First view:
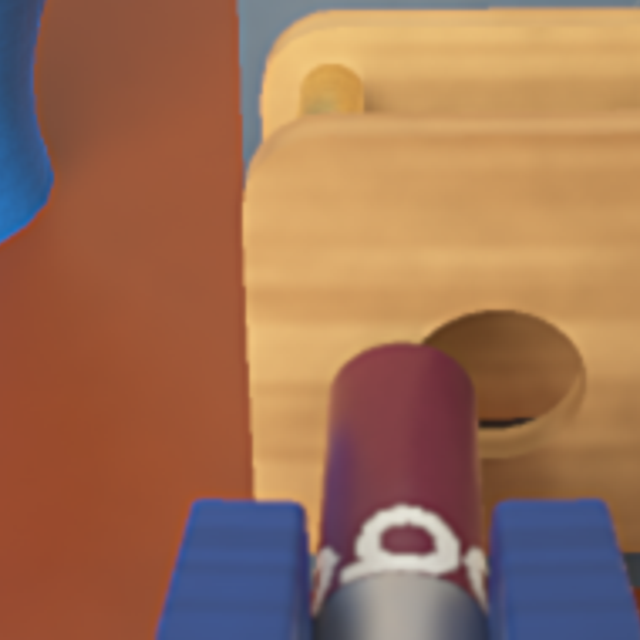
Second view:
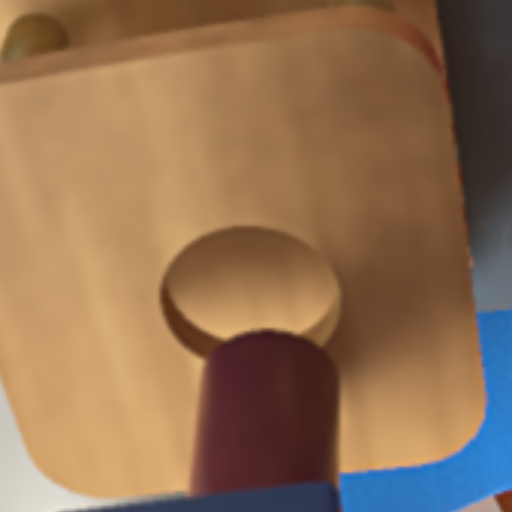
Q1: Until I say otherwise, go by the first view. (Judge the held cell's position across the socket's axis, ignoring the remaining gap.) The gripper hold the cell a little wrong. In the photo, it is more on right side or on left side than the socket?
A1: Left side
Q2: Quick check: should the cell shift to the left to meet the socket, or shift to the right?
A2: It should shift to the right.
